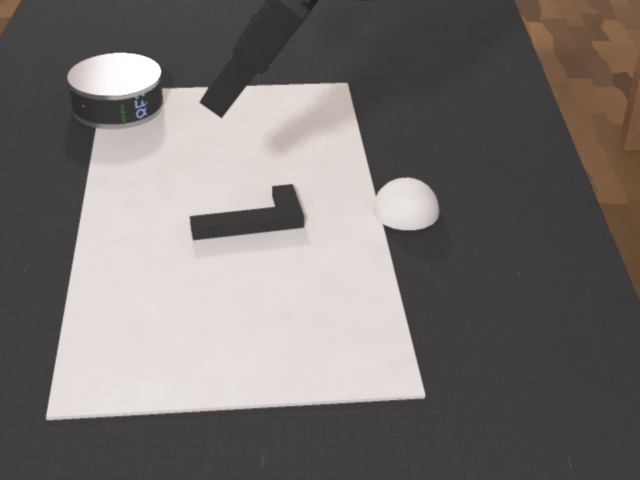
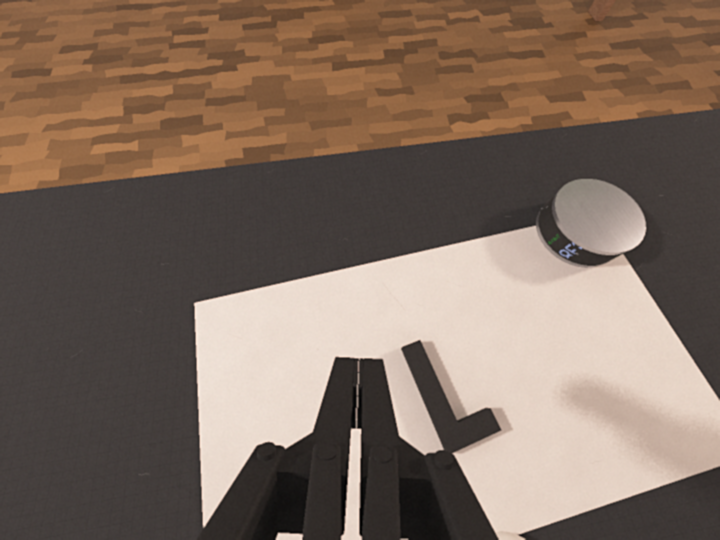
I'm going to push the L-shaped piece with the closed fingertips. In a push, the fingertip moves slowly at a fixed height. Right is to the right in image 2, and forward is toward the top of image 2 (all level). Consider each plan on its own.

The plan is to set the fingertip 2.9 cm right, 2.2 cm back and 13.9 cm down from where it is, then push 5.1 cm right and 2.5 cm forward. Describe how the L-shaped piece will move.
It slides, and turns clockwise by about 20° (seen from above).

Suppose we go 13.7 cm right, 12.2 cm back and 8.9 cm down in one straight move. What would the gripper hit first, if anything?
Nothing

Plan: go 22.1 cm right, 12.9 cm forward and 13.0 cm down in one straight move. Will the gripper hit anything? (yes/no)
yes
